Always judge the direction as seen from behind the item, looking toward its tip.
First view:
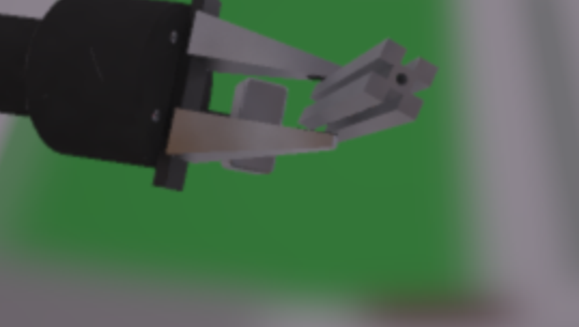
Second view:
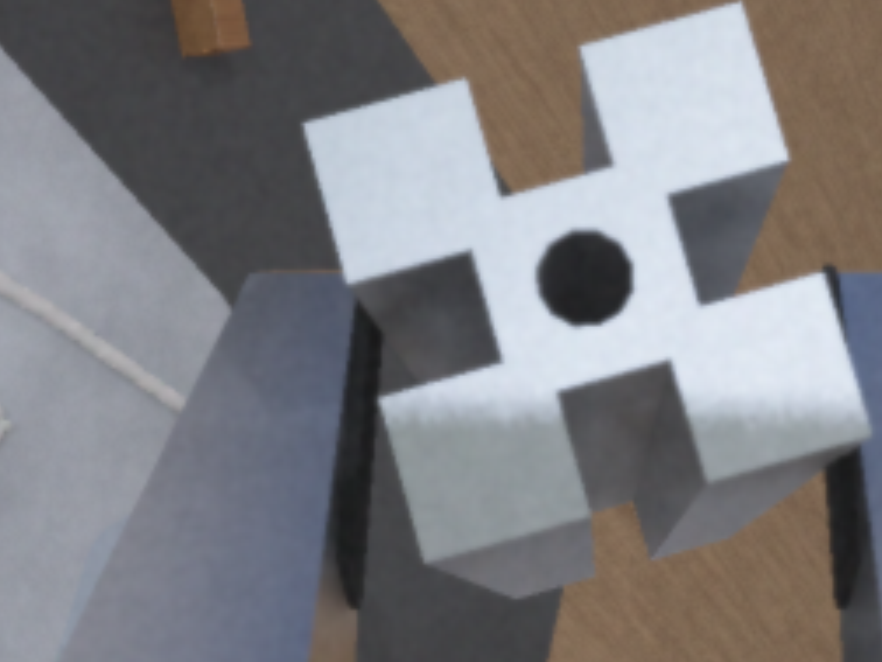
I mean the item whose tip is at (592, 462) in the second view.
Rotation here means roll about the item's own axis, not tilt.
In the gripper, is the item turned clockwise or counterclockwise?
counterclockwise

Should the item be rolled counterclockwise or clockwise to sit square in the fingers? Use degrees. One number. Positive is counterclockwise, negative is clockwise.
-16

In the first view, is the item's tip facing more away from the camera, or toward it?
toward
